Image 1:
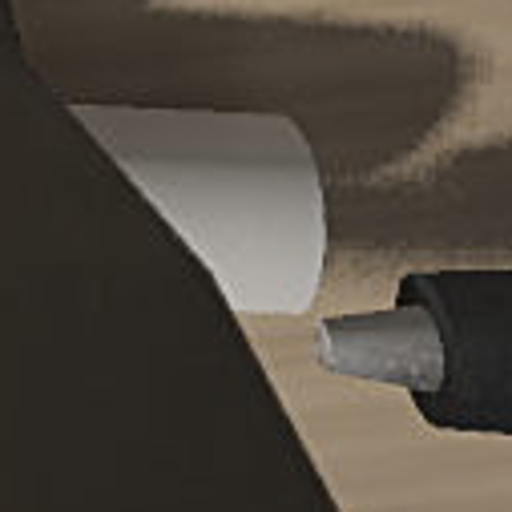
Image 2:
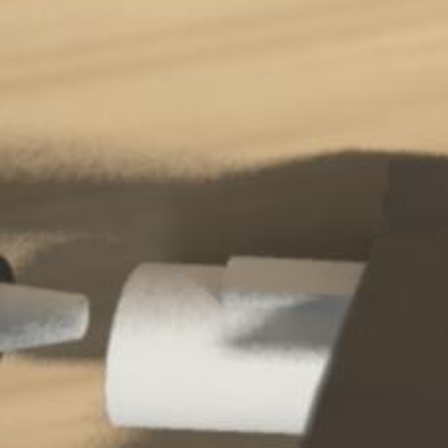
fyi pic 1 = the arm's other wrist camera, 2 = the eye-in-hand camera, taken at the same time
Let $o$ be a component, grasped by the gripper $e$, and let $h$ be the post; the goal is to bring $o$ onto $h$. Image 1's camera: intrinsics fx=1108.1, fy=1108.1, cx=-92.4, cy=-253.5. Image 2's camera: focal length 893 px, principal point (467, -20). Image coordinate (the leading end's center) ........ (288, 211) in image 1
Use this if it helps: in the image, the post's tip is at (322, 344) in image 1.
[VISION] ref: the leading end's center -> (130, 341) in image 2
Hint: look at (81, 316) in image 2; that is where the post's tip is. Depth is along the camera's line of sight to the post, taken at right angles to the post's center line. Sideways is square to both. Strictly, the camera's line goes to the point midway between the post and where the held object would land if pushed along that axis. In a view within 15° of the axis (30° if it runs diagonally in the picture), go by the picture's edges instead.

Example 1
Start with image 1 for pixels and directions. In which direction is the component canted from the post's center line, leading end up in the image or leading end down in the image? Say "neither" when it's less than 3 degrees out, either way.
neither
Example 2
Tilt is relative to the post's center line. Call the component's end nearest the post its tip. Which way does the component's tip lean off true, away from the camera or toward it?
Away
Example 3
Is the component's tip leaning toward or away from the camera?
It's leaning away from the camera.
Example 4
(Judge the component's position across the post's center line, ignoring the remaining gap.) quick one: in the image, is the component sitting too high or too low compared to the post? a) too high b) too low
a
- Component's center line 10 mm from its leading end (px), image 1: (190, 206)
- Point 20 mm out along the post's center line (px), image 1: (117, 338)
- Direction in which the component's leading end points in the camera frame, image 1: [1.00, 0.06, 0.04]
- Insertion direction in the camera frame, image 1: [1.00, 0.03, 0.00]
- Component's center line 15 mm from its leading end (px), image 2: (254, 347)
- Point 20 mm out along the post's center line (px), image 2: (263, 314)
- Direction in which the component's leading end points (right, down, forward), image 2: [-1.00, -0.06, -0.04]
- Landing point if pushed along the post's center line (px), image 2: (111, 341)
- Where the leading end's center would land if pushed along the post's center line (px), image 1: (311, 212)
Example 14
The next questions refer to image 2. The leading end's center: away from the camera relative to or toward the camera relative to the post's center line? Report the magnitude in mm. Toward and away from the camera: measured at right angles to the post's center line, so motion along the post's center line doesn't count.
Away, 12 mm
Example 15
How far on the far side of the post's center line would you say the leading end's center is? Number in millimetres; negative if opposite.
12
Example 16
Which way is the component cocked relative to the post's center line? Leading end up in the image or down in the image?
Up
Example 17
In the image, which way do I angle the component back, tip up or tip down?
Tip down
